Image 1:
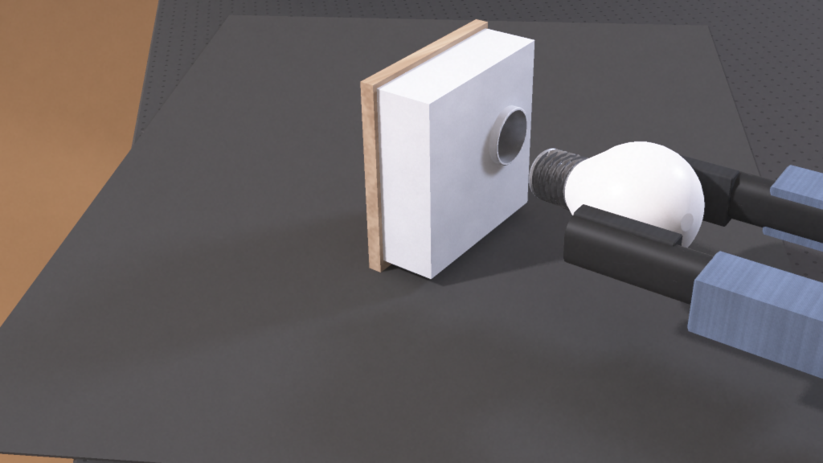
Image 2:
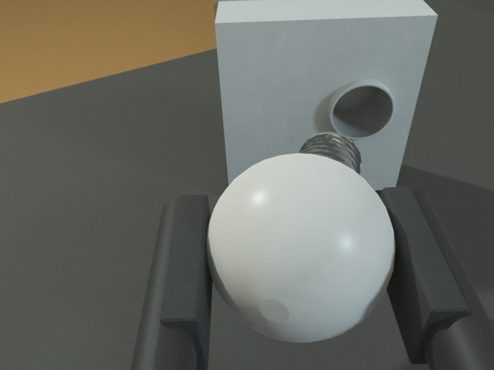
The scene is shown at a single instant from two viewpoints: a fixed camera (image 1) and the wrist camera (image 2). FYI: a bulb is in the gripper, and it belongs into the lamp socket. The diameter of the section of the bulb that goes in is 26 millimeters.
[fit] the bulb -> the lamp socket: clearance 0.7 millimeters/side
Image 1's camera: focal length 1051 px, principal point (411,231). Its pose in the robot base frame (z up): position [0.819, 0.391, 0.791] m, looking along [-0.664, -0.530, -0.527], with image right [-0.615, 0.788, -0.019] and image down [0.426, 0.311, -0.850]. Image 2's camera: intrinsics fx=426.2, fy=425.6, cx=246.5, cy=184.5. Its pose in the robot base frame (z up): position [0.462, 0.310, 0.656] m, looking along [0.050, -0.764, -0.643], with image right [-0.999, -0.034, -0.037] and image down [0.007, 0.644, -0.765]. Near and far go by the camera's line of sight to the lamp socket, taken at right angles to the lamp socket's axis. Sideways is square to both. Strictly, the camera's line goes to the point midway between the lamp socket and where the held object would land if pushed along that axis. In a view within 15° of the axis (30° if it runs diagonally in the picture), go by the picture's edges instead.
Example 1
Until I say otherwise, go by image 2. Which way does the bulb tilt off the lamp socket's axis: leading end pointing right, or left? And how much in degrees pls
13° right
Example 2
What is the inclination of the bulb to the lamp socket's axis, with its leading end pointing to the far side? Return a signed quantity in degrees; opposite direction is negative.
16
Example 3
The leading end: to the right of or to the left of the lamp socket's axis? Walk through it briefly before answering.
Leading end at (329,159), lamp socket at (362,113)
Gap along the axis ≈ 31.5 mm
Pushed straight in, it lands at (320,119)
Its miss has a component of 42.0 px left
Scale that way ≈ 2.23 px/mm
Offset = 42.0 / 2.23 = 18.8 mm
=> Left
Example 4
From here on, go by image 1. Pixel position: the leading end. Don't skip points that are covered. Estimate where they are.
(547,173)
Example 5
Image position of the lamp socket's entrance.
(512,136)
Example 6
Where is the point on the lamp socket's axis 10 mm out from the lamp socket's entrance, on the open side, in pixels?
(529,141)
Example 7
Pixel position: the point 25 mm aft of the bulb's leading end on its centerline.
(584,186)
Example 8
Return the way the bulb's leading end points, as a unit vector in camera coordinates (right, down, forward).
[-0.57, -0.28, 0.77]
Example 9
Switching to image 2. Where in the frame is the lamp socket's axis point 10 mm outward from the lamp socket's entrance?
(366,124)
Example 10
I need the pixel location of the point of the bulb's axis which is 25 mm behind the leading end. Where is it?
(318,189)
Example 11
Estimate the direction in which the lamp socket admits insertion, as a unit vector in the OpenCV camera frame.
[0.01, -0.64, 0.77]
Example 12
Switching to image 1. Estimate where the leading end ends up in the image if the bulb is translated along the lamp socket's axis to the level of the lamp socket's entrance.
(491,156)
